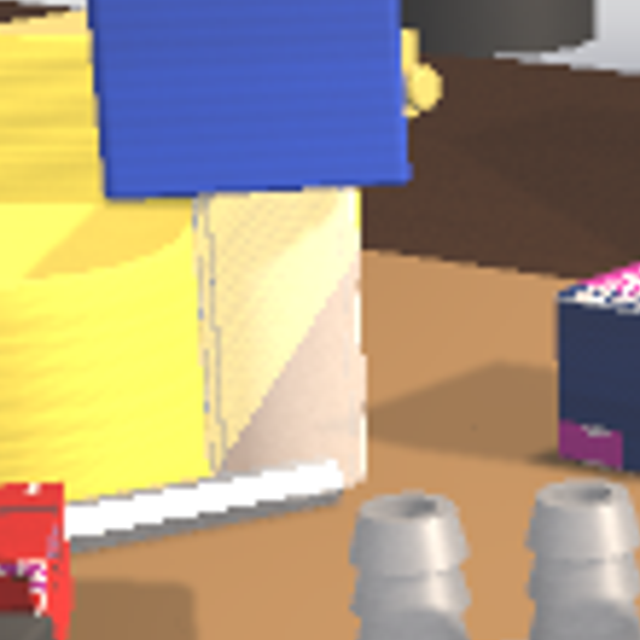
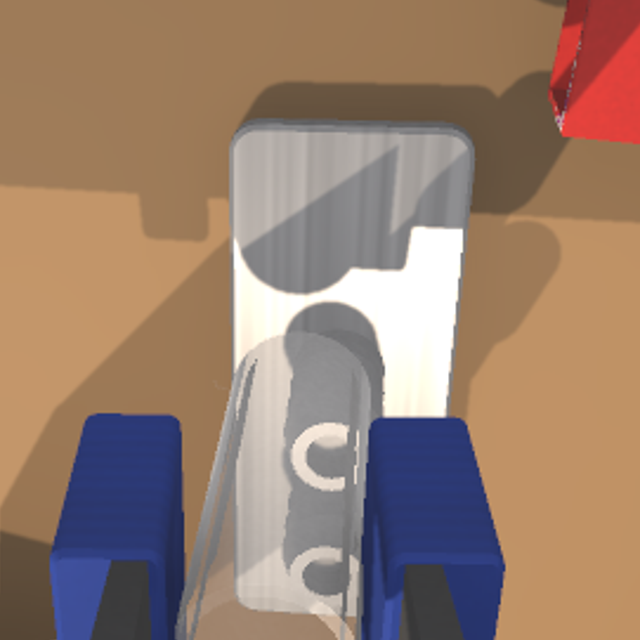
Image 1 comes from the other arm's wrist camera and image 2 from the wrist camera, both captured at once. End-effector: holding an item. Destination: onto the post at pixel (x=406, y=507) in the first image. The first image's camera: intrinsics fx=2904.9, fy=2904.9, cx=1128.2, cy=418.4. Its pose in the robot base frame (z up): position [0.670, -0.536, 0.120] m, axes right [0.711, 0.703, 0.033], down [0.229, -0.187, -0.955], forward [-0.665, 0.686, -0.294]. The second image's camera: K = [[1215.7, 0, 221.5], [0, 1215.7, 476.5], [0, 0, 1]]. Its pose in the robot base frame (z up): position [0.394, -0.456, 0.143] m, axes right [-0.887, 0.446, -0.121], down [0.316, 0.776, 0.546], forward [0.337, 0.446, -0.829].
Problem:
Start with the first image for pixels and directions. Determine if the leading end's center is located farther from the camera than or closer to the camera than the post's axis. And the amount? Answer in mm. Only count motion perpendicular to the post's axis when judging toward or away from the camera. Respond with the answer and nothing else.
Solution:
closer, 4 mm
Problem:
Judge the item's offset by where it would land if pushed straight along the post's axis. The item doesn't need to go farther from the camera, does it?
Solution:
Yes, it does.
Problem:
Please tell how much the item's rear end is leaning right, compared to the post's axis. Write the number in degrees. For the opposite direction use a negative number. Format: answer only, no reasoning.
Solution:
0
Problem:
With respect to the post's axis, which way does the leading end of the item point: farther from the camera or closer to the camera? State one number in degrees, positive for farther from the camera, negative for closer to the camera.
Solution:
0
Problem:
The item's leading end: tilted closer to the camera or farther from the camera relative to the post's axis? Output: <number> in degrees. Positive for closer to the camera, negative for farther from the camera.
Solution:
0
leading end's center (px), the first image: [289, 476]
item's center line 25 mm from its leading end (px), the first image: [275, 223]
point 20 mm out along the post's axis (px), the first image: [398, 313]
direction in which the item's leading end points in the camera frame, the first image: [-0.03, 0.96, 0.29]
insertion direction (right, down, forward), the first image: [-0.03, 0.96, 0.29]
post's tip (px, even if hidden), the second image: [331, 457]
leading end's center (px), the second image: [301, 392]
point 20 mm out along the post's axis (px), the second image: [322, 562]
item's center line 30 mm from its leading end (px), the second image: [278, 562]
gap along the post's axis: 5 mm
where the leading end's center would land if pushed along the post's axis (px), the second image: [304, 369]
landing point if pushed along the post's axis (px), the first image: [292, 527]
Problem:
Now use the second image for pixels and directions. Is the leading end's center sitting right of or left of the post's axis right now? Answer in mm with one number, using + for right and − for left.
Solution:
-4
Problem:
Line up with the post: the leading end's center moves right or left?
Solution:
right
